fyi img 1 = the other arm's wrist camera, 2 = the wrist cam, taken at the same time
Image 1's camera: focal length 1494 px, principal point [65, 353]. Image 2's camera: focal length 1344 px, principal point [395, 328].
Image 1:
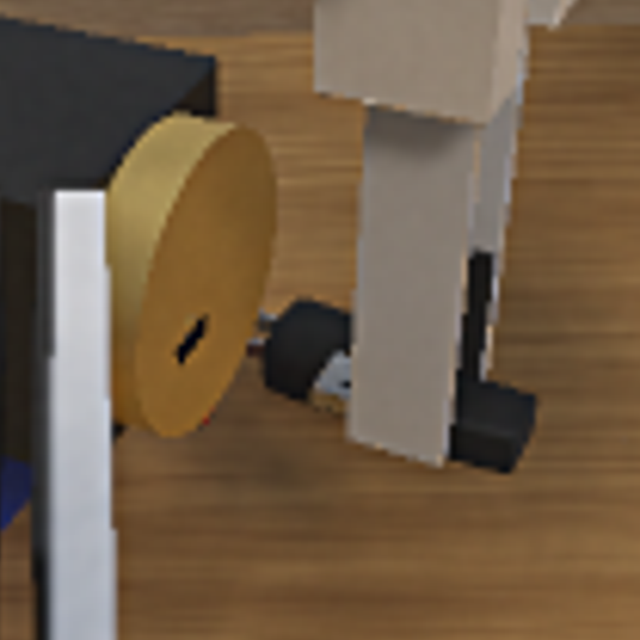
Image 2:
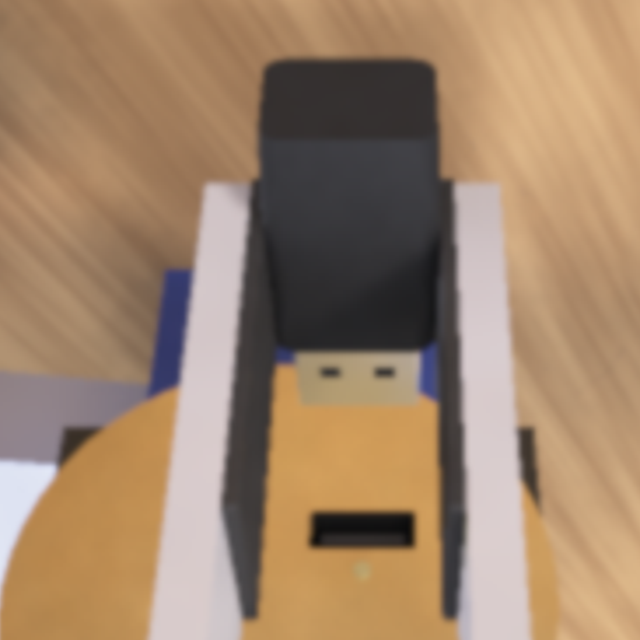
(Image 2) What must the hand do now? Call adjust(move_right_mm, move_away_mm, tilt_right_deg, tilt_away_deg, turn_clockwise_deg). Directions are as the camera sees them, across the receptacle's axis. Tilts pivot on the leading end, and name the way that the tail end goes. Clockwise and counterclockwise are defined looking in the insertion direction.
adjust(-0.1, 0.1, 0, 0, 0)
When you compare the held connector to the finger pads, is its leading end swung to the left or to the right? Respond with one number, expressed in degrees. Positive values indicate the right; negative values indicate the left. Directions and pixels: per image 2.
0
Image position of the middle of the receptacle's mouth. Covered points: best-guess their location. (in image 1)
[191, 340]
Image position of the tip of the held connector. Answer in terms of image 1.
[323, 378]
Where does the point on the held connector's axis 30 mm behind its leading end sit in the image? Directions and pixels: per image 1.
[476, 421]
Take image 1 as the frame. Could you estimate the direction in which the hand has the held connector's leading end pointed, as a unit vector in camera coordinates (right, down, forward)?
[-0.86, -0.26, 0.44]
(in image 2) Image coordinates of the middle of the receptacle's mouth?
[362, 529]
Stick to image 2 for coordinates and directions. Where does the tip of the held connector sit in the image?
[359, 388]
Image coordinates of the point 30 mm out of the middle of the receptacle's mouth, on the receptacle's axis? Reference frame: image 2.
[357, 377]
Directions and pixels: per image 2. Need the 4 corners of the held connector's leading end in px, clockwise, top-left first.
[301, 371], [417, 371], [418, 406], [299, 406]
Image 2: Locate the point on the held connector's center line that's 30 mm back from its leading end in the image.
[351, 178]
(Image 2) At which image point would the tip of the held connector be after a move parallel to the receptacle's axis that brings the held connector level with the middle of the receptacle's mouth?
[364, 530]
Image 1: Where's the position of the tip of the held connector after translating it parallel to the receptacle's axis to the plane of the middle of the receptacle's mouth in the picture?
[191, 340]
